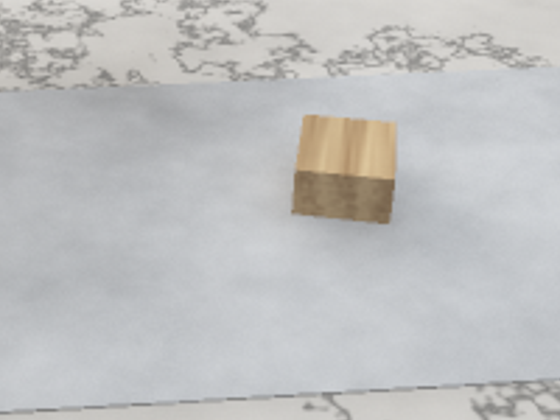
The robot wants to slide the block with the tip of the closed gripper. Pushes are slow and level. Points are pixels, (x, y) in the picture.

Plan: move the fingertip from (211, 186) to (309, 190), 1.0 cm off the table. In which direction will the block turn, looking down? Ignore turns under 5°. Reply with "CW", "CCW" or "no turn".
CCW
